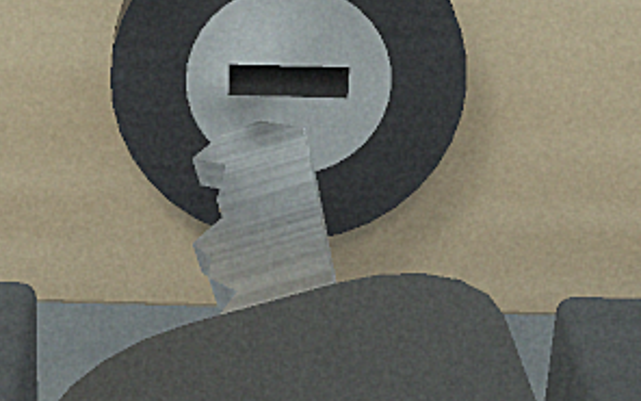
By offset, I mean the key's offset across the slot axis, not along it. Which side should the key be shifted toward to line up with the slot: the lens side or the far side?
the lens side
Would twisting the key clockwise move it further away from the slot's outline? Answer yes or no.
No
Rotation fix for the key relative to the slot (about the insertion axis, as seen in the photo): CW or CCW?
CW
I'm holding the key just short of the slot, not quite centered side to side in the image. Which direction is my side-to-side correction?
Rightward.
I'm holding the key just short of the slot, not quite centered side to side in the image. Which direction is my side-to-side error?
Leftward.
